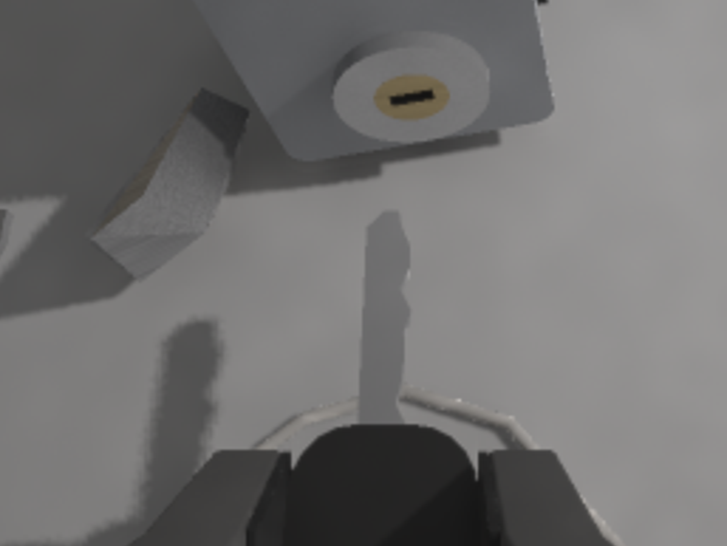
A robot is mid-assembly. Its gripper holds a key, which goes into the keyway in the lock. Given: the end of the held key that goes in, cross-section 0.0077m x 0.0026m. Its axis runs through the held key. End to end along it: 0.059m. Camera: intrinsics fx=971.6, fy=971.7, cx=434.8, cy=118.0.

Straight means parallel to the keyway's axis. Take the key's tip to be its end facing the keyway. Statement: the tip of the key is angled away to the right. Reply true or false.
true
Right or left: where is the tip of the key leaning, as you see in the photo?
right
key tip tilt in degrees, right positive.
3
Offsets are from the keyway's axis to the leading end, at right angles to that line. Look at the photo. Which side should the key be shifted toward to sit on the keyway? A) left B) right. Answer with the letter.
B
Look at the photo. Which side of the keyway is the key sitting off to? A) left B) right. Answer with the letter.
A
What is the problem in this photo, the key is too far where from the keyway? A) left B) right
A
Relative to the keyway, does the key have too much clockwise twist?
Yes.
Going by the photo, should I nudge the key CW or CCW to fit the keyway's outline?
Nudge it 12° CCW.
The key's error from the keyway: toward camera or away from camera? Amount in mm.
Toward camera, 5.8 mm.
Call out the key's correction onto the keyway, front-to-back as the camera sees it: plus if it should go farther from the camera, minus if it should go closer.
+5.8 mm
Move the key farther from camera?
Yes
